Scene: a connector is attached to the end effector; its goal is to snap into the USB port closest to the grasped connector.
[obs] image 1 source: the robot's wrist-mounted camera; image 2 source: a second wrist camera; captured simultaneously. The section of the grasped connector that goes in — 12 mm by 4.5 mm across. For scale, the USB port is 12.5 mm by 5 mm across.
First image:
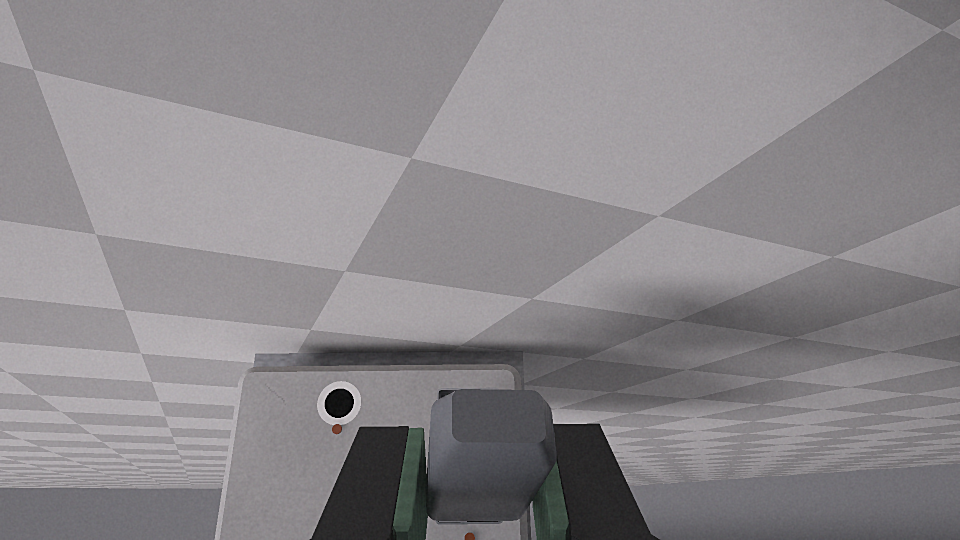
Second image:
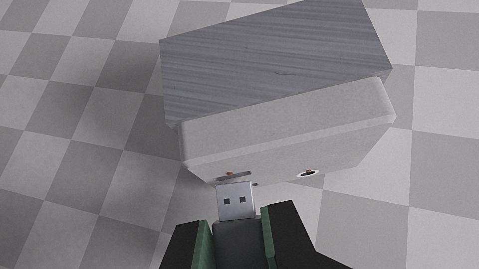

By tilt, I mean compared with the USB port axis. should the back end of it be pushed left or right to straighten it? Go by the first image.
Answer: left
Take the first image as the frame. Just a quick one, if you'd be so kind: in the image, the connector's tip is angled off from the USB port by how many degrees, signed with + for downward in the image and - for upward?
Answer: +14°
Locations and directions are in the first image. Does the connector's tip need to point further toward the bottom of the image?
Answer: No
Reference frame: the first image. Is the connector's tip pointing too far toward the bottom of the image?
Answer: Yes
